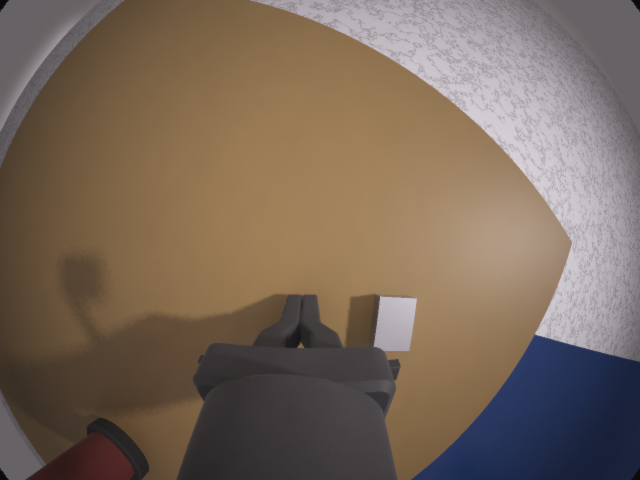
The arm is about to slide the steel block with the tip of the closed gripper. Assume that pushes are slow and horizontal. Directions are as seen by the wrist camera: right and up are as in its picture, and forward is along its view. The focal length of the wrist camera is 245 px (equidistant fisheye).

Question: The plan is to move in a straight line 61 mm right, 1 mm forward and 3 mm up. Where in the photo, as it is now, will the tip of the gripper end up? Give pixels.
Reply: (391, 300)

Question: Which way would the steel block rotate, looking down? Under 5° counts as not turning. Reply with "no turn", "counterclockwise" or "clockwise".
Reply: clockwise
